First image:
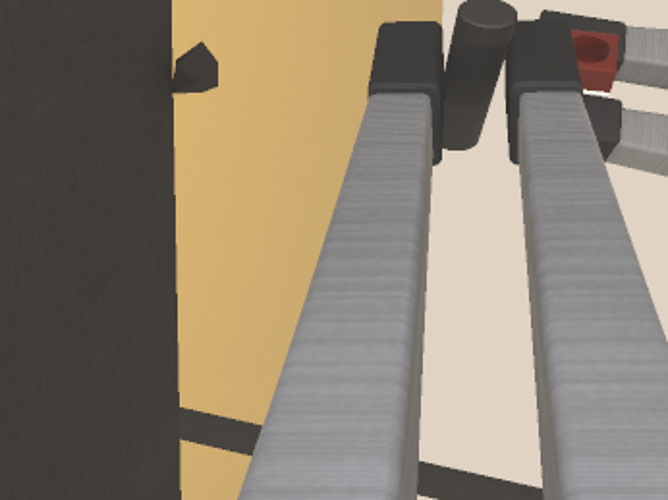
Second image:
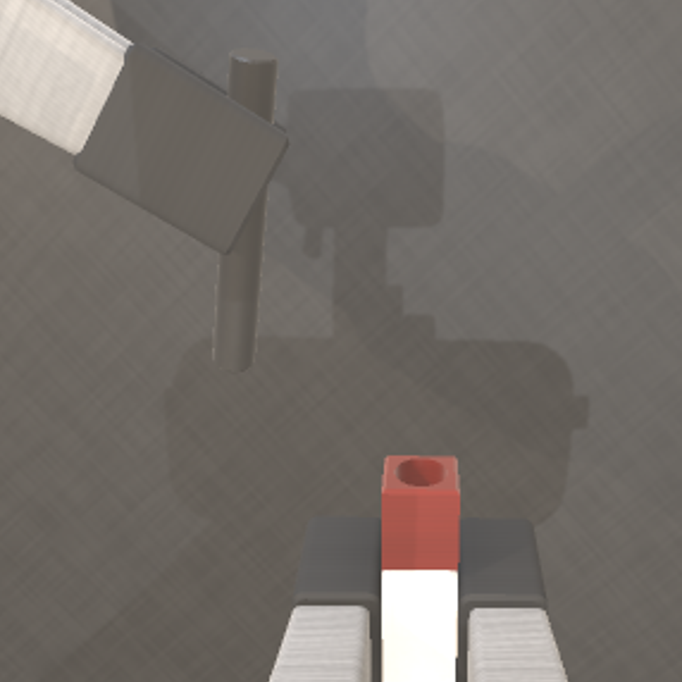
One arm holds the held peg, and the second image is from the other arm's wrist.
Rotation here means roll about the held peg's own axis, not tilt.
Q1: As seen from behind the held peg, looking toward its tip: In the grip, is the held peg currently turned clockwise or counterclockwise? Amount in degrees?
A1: 1° counterclockwise
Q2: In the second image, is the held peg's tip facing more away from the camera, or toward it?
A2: away
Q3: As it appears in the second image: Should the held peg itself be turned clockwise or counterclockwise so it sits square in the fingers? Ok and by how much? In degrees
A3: 1° clockwise
